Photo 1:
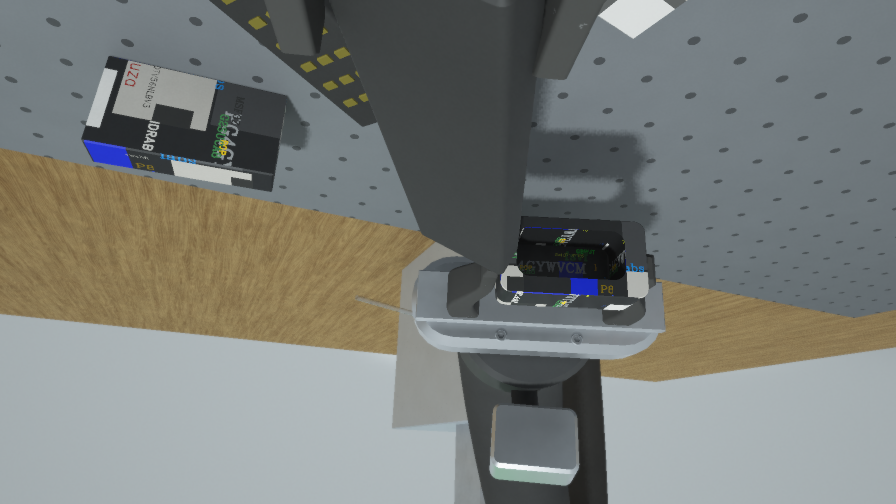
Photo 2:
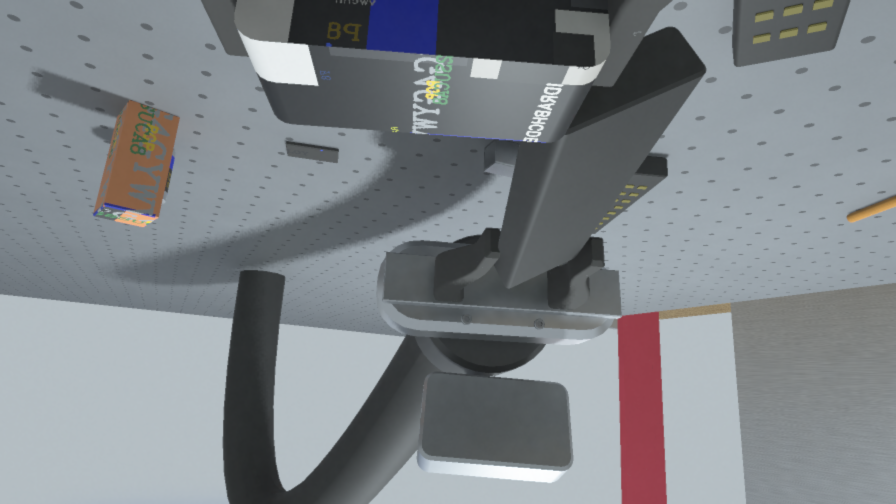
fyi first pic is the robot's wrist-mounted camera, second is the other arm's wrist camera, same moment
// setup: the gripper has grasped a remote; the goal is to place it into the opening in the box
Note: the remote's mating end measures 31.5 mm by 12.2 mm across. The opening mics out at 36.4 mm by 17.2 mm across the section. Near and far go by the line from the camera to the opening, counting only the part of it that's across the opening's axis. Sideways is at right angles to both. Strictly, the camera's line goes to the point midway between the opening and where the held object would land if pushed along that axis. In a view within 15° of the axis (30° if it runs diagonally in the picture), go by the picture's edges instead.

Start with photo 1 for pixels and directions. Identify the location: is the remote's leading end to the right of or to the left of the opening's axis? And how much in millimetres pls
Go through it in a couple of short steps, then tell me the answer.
Tip at (468, 239), opening at (571, 253)
Gap along the axis ≈ 2.8 mm
Pushed straight in, it lands at (468, 242)
Its miss has a component of 98.8 px to the left
Scale that way ≈ 3.0 px/mm
Offset = 98.8 / 3.0 = 32.9 mm
Final answer: Left, 32.9 mm
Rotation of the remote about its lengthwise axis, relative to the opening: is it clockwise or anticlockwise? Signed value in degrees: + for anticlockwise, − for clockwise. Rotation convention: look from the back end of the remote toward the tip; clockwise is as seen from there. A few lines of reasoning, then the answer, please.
Across its tip, its midline runs from (429, 219) to (508, 260)
Matched to the opening, that would run from (423, 238) to (514, 240)
So it's rolled about 27° clockwise
Final answer: -27
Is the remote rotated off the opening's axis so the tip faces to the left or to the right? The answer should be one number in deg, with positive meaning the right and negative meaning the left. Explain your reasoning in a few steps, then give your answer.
Tip at (468, 239)
50 mm back along its center line: (458, 171)
If it were straight, that would be at (477, 173)
The difference has a component of 18.4 px to the left
At about 4.07 px/mm, that's 18.4 / 4.07 = 4.5 mm
Its back end leans asin(4.5 / 50) = 5° that way, so its tip points to the right
Final answer: 5
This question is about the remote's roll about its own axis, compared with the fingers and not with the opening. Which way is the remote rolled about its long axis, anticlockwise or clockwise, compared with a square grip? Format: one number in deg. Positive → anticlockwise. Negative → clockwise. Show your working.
Across its tip, its midline runs from (429, 219) to (508, 260)
Square in the fingers, that would run from (423, 238) to (514, 240)
So it's rolled about 27° clockwise
Final answer: -27
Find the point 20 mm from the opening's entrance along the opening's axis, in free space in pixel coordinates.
(586, 233)
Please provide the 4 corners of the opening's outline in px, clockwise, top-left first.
(517, 226), (624, 231), (627, 280), (516, 275)
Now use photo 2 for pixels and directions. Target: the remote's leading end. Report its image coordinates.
(620, 76)
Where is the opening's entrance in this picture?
(430, 61)
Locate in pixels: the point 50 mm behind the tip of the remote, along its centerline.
(568, 188)
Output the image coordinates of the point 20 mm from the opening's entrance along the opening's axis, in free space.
(426, 122)
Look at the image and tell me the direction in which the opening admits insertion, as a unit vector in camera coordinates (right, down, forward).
[0.08, -0.31, -0.95]
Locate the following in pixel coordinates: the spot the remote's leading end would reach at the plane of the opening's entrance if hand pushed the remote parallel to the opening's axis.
(626, 67)
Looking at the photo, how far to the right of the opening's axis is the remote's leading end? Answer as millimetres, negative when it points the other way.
32.6
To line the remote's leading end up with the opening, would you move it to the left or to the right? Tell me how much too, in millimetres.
Left, 32.6 mm
